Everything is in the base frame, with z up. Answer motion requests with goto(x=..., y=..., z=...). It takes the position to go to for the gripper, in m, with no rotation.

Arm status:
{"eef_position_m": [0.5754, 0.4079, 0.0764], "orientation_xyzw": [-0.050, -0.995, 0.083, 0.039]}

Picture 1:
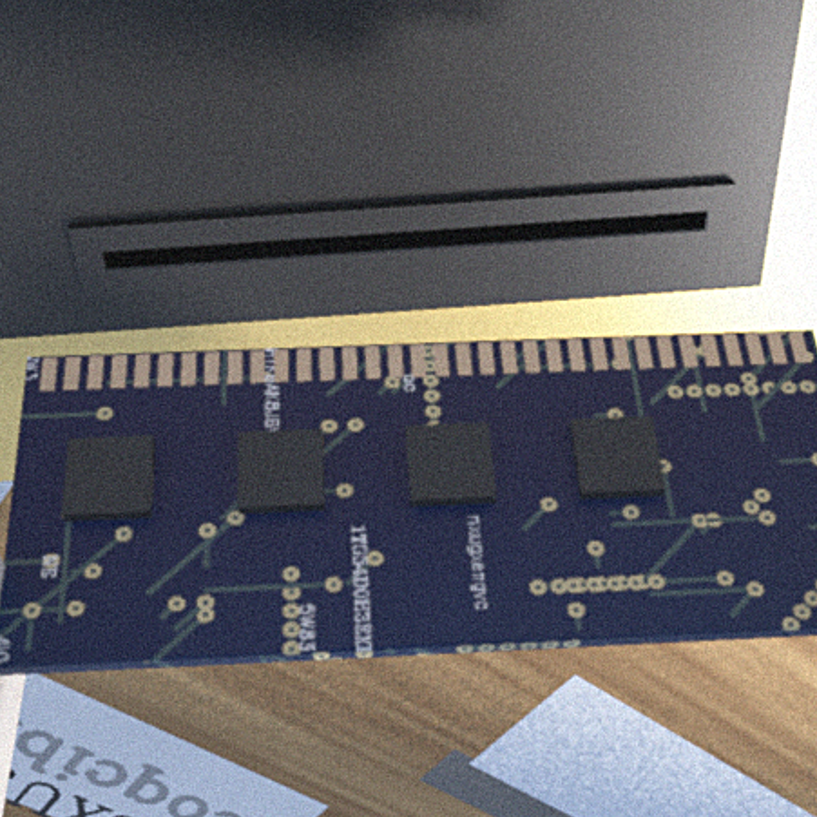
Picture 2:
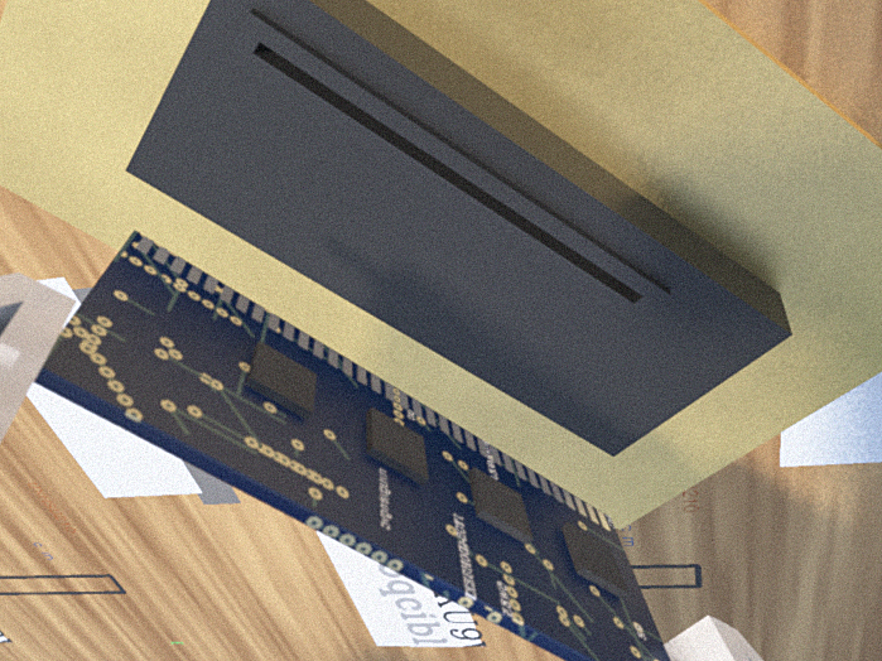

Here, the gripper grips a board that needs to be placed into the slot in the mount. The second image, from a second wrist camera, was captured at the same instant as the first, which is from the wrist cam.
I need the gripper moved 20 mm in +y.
goto(x=0.5754, y=0.4279, z=0.0764)
